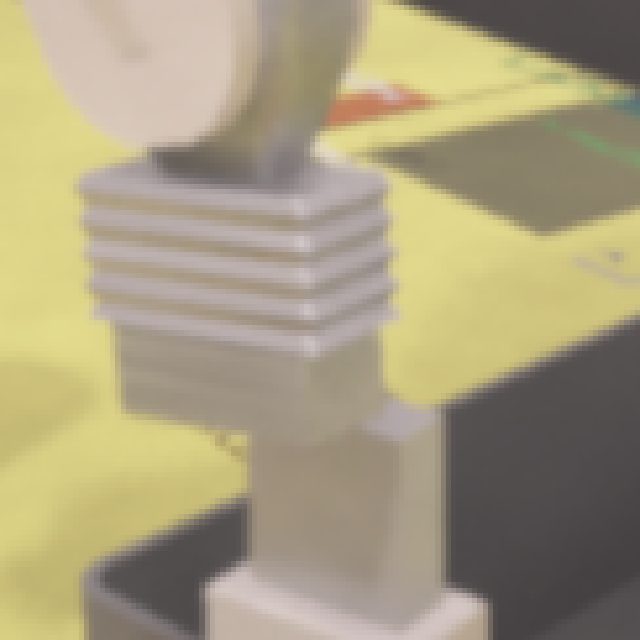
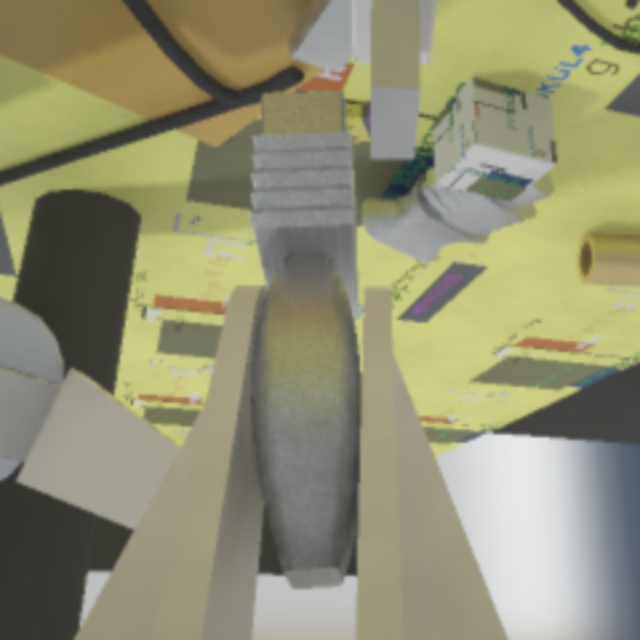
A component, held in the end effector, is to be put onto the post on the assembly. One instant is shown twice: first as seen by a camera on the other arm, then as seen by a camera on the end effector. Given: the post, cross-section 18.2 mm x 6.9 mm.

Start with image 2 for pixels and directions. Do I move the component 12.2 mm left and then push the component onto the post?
No. That move goes the wrong way. Tilt the component's tail end 3 degrees left and 7 degrees to the far side, pivoting on its leading end. Move the component 12.2 mm right. Then guide it straight on.
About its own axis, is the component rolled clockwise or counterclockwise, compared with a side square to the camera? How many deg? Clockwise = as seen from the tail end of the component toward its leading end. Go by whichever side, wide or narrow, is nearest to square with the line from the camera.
counterclockwise, 3 degrees
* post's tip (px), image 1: (342, 402)
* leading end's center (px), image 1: (253, 413)
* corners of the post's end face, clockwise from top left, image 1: (243, 391), (289, 366), (443, 414), (399, 441)
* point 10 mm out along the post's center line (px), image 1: (341, 304)
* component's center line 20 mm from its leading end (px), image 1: (232, 193)
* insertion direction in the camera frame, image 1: [-0.05, 0.90, 0.42]
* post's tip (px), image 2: (393, 126)
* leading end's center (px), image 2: (308, 144)
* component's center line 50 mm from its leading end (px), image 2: (313, 497)
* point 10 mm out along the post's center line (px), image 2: (393, 185)
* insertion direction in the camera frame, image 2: [0.00, -0.91, 0.42]
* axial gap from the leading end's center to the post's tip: 3.6 mm
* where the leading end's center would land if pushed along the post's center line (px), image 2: (309, 122)
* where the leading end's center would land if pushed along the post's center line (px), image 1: (254, 449)
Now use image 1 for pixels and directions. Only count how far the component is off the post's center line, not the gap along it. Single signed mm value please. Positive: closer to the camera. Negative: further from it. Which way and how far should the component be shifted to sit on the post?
-9.1
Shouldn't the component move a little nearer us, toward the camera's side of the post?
No
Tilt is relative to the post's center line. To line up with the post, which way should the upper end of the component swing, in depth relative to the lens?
Toward the lens
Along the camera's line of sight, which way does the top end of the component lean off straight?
Away from the camera
